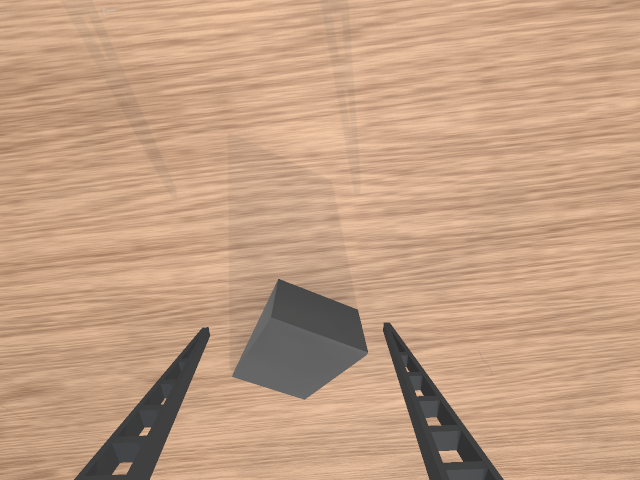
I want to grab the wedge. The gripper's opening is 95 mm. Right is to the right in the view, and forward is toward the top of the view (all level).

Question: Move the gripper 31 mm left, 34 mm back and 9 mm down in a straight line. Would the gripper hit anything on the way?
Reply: Yes.
